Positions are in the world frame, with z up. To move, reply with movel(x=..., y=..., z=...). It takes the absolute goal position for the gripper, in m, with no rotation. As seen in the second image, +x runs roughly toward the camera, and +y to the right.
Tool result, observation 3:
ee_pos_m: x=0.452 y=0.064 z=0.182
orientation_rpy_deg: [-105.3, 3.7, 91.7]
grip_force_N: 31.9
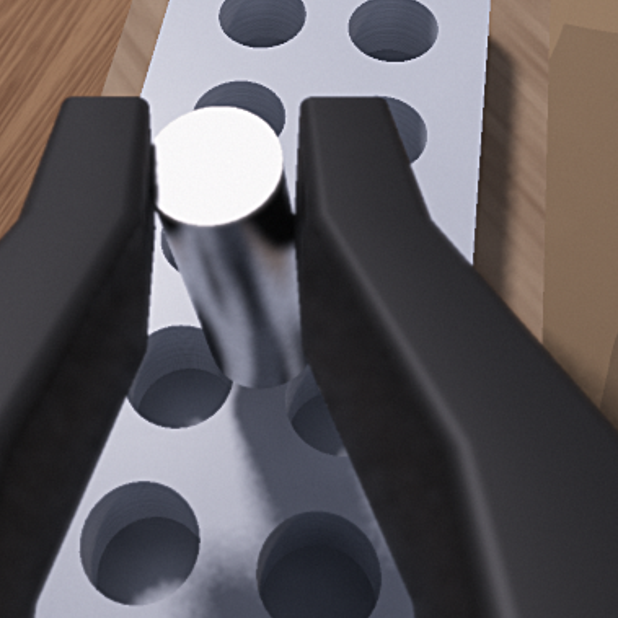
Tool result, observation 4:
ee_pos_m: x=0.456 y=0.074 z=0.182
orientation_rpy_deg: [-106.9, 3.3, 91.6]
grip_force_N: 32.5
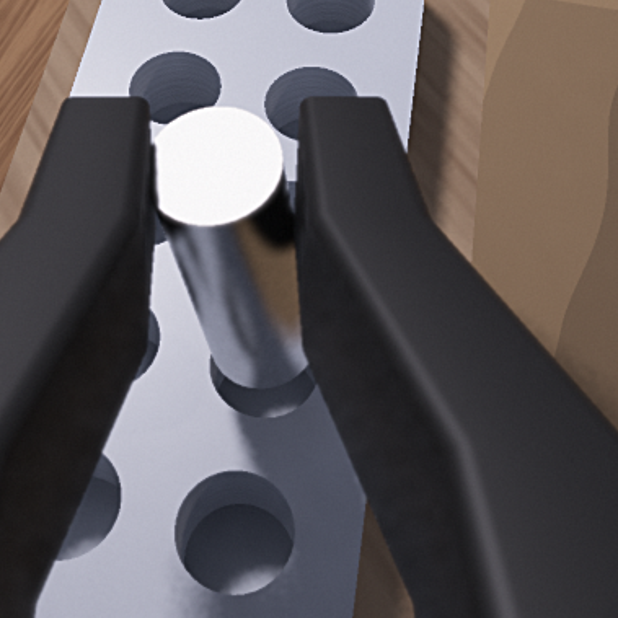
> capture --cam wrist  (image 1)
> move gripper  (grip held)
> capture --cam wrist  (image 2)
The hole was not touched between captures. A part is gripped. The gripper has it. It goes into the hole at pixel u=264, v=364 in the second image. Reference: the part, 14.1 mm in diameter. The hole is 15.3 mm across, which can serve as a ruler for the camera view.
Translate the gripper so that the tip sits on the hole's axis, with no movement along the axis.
movel(x=0.456, y=0.074, z=0.182)

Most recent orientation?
[-106.9, 3.3, 91.6]
